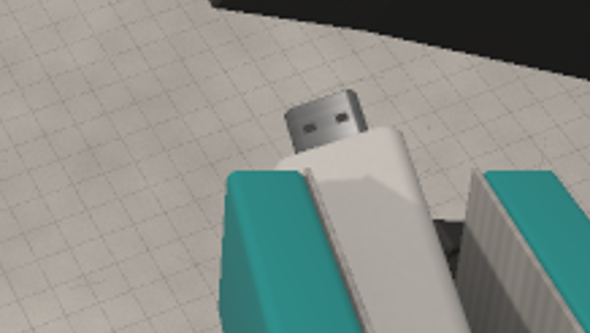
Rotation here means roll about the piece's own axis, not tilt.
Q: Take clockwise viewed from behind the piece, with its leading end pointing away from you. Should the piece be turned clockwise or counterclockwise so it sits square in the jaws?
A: Clockwise
